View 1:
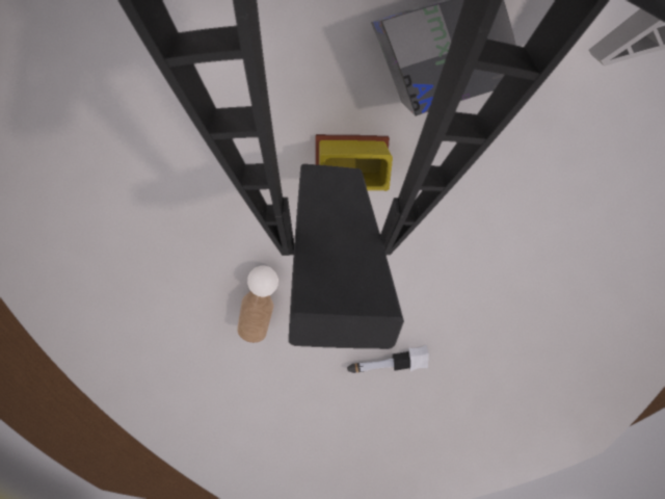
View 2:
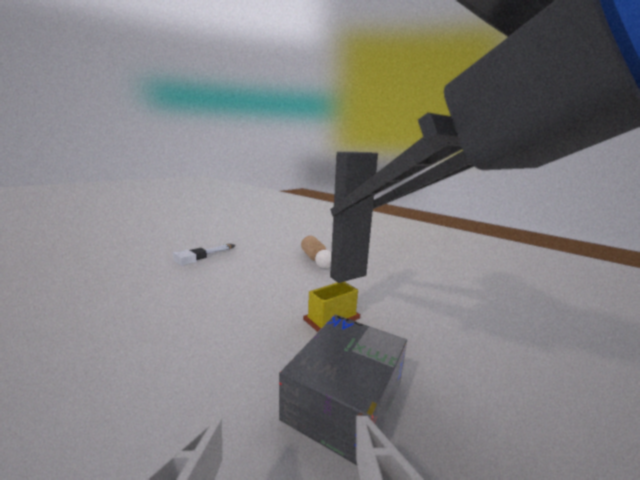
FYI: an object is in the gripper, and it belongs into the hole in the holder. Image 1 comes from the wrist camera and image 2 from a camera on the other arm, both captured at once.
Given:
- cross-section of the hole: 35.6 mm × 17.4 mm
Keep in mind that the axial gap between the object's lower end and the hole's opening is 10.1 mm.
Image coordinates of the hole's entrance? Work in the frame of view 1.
(355, 173)

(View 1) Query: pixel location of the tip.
(330, 177)

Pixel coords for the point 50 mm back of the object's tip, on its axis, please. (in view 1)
(335, 227)

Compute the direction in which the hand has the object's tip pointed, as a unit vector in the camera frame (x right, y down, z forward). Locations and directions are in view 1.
[-0.05, -0.58, 0.81]

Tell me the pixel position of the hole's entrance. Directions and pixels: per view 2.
(333, 290)

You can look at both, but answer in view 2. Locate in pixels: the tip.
(348, 276)

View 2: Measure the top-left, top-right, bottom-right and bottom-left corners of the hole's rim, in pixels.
(311, 291), (342, 281), (355, 289), (323, 300)

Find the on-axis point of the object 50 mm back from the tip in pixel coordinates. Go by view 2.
(352, 223)

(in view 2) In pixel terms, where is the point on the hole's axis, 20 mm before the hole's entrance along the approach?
(335, 269)

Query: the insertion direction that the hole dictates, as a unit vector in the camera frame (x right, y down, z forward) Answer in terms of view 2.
[-0.04, 0.95, 0.32]

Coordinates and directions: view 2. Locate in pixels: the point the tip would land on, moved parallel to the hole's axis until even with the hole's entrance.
(347, 286)

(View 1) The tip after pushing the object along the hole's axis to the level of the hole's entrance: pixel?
(329, 170)

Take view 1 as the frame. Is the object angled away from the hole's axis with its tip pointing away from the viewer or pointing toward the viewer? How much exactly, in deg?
toward, 0.2°

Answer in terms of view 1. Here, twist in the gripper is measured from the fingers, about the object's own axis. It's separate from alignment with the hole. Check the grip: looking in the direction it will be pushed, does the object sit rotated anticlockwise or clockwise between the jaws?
It sits rotated clockwise between the jaws.

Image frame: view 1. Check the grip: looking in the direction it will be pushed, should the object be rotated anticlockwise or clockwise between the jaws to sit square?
It should be rotated anticlockwise between the jaws.

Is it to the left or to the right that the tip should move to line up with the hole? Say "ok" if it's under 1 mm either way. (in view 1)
right

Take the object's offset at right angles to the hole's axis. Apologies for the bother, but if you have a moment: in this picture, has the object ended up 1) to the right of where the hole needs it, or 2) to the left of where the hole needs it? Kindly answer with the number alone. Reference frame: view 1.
2

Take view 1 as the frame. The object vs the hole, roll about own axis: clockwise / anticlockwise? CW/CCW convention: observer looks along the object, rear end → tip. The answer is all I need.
clockwise

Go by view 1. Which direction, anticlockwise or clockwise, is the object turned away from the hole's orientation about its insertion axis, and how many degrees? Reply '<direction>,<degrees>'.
clockwise,5.5

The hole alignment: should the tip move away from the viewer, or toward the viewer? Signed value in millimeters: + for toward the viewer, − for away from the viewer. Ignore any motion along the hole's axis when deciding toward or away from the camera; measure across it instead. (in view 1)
-4.2

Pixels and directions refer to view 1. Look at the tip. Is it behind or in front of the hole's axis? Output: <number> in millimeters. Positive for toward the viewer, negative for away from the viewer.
4.2
